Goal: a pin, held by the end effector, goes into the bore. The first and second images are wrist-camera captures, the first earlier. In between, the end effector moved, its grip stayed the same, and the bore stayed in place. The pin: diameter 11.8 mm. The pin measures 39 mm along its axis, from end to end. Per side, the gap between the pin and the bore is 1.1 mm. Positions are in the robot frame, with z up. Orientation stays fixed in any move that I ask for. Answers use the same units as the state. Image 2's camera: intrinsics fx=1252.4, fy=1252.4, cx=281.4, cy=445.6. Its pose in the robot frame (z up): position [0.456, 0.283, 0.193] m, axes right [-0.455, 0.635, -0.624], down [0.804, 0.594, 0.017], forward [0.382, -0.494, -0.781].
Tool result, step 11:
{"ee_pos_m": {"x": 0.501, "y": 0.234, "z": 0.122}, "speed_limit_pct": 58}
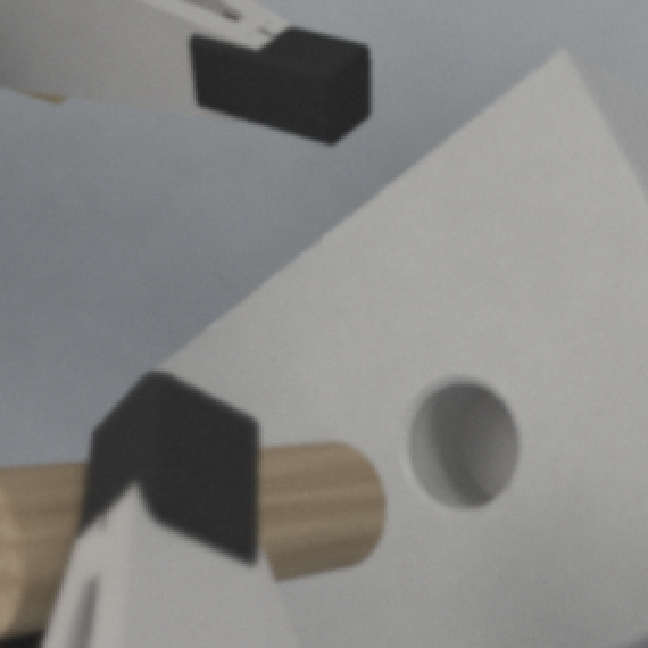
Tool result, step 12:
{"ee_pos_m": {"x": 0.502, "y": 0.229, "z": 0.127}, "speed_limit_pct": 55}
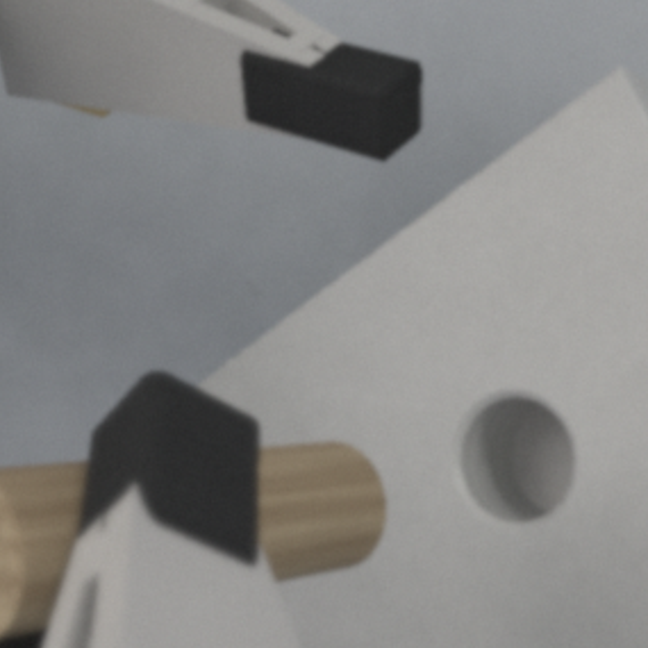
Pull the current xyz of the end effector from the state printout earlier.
{"x": 0.502, "y": 0.229, "z": 0.127}

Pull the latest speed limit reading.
55%

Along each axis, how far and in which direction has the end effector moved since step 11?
{"x": 0.001, "y": -0.005, "z": 0.005}
